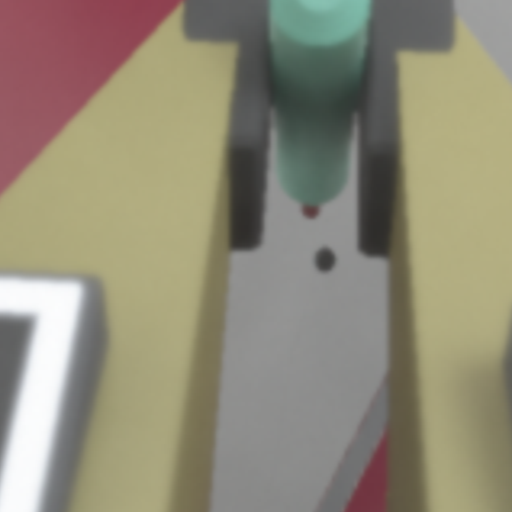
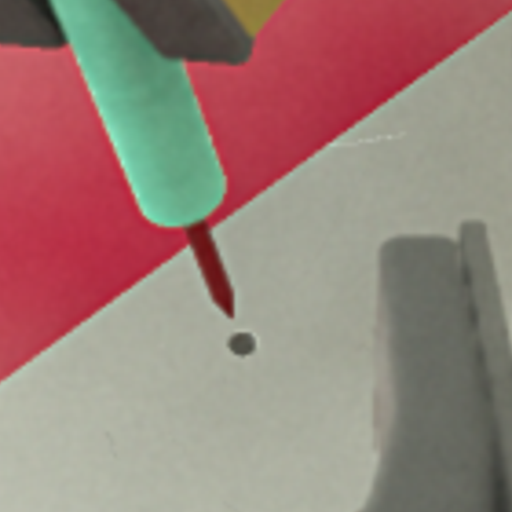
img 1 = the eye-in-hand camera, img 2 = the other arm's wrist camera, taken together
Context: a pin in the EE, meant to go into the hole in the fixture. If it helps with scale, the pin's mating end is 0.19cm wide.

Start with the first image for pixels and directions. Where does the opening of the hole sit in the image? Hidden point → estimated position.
[324, 259]

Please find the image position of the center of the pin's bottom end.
[310, 217]

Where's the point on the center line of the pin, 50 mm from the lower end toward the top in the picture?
[319, 6]

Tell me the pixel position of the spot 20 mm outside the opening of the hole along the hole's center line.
[280, 200]

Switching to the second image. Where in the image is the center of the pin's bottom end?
[231, 318]

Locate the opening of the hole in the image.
[242, 342]

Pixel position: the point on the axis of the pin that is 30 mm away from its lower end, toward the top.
[127, 51]

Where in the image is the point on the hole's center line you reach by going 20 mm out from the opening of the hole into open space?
[235, 200]

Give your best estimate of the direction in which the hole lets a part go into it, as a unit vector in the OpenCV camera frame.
[0.00, 0.53, 0.85]

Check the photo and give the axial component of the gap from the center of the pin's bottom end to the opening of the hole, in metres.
0.0071 m

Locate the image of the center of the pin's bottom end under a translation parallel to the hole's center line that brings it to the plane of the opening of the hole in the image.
[234, 363]

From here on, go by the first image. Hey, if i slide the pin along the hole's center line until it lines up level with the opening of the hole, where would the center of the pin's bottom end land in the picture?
[324, 237]

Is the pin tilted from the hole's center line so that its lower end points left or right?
Left

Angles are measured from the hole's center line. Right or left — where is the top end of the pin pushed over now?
It is pushed over to the right.

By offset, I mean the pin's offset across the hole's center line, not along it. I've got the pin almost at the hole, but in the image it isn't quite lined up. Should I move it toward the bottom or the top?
bottom

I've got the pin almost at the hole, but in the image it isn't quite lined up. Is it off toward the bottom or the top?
top

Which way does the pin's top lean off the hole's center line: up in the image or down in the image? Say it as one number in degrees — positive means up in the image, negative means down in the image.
-1

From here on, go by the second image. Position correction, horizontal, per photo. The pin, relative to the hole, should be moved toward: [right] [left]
Right

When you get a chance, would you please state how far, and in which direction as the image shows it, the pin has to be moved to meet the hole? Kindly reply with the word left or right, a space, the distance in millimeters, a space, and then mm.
right 0.8 mm
